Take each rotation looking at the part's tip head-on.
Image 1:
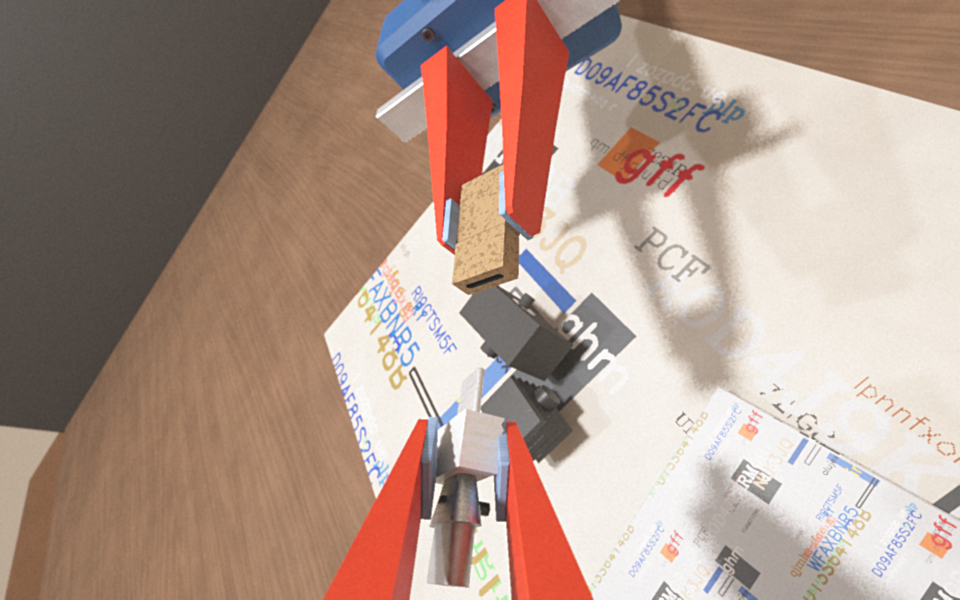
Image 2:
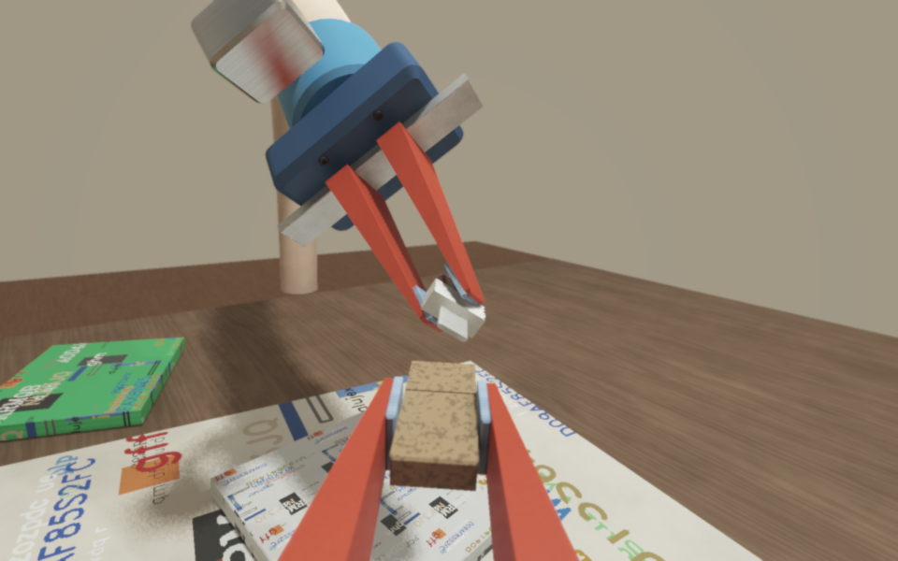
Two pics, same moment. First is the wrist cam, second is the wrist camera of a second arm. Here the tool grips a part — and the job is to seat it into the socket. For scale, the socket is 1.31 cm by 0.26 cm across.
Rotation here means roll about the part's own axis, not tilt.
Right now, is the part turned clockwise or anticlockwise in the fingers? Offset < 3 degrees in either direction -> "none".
Anticlockwise
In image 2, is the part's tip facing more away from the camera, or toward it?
Toward
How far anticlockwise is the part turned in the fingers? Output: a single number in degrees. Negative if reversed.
21
